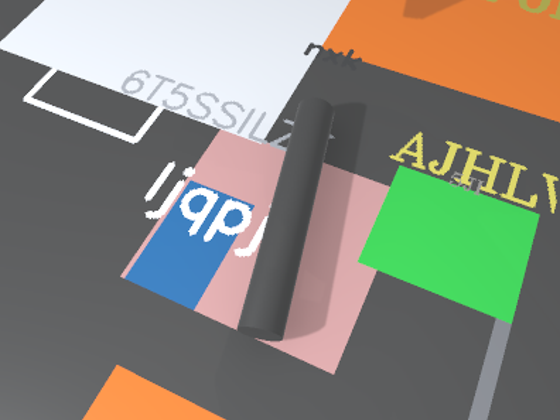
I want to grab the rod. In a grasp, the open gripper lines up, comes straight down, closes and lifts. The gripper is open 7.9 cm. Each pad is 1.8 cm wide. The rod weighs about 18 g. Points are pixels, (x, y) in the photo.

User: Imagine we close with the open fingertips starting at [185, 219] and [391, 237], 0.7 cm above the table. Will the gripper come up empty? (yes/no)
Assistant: no
